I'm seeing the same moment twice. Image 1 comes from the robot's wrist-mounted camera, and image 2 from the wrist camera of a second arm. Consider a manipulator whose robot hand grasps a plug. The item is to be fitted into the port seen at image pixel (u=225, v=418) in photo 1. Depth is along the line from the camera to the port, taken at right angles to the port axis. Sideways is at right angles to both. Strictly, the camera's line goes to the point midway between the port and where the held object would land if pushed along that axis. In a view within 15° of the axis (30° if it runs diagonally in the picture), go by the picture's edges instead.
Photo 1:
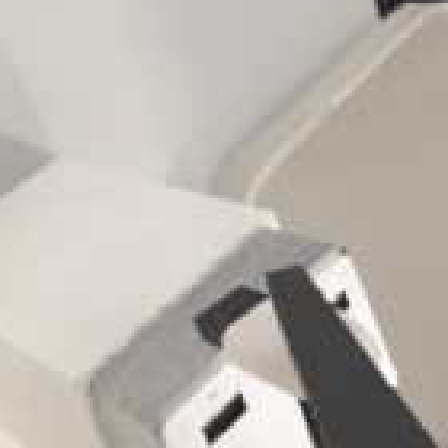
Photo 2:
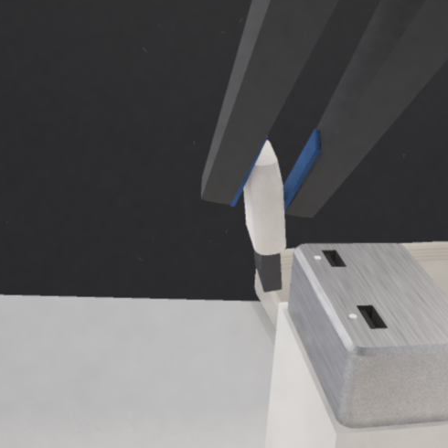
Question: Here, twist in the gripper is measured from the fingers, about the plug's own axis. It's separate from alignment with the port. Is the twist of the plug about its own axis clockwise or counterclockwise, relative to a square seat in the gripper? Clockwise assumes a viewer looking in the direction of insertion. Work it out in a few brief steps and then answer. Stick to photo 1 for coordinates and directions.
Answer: Across its tip, its midline runs from (197, 330) to (245, 294)
Square in the fingers, that would run from (196, 328) to (246, 296)
So it's rolled about 3° counterclockwise
Answer: counterclockwise
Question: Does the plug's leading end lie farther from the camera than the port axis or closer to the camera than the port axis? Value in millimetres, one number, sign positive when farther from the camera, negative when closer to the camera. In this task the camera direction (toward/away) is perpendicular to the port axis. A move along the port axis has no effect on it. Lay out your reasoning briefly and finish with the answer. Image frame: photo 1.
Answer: Photo 1: tip at (221, 312), port at (225, 418)
Photo 2: tip at (268, 277), port at (371, 316)
Let g be the gap along the axis, d the offset away from photo 1's camera, and s the offset downward in photo 1
s ≈ -17.6 mm
In photo 1 it looks -6.5 mm out along the axis: 0.75 g + 0.66 d + 0.04 s = -6.5
In photo 2 it looks -26.3 mm across the axis (right is positive): 0.51 d + 0.86 s = -26.3
Solving: g = 11.5 mm, d = -21.9 mm
Answer: -21.9
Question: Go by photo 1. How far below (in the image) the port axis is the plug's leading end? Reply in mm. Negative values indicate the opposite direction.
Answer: -17.6
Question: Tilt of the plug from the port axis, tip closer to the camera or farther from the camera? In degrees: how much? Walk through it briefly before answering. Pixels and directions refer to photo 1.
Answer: Tip at (221, 312)
10 mm back along its center line: (253, 325)
If it were straight, that would be at (263, 328)
The difference has a component of 9.5 px closer to the camera
At about 4.19 px/mm, that's 9.5 / 4.19 = 2.3 mm
Its tail end leans asin(2.3 / 10) = 13° that way, so its tip points farther from the camera
Answer: farther, 13°
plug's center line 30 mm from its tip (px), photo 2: (261, 169)
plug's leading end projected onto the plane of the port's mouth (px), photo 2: (264, 318)
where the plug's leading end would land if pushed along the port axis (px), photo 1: (178, 295)
